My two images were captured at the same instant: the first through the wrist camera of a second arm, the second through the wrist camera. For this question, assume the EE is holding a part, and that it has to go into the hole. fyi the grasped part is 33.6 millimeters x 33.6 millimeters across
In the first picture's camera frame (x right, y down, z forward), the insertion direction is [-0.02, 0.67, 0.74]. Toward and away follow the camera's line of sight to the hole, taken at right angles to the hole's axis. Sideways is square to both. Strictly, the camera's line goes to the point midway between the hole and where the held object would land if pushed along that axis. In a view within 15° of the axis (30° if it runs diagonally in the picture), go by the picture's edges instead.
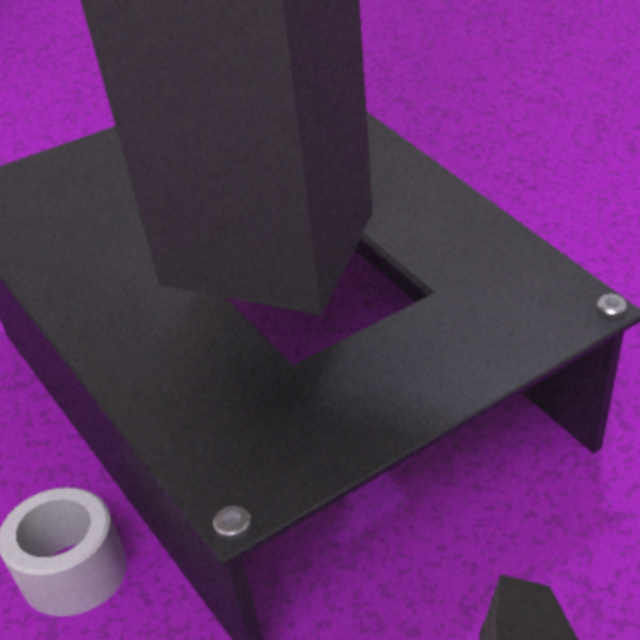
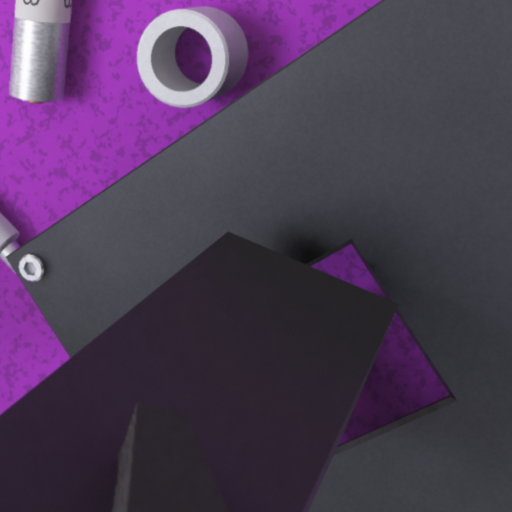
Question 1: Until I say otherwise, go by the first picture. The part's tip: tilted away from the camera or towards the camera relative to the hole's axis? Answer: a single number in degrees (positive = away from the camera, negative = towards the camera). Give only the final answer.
1
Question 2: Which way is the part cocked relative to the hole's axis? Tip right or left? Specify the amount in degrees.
0°
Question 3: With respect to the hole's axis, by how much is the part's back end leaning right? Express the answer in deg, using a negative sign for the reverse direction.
0
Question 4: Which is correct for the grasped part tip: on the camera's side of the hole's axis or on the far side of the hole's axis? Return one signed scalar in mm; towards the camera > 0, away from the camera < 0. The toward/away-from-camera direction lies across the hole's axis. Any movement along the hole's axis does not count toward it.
4.5
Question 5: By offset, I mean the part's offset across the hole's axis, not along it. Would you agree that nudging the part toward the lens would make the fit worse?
Yes
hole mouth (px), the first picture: [316, 282]
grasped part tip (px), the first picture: [270, 247]
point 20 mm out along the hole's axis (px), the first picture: [308, 207]
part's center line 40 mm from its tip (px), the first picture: [241, 66]
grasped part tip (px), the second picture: [281, 344]
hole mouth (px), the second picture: [323, 360]
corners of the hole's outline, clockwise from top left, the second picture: [207, 324], [350, 245], [450, 398], [298, 466]
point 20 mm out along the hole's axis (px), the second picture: [301, 400]
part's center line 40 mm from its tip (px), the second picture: [214, 435]
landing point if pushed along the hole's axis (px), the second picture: [297, 319]
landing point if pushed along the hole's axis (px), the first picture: [278, 300]
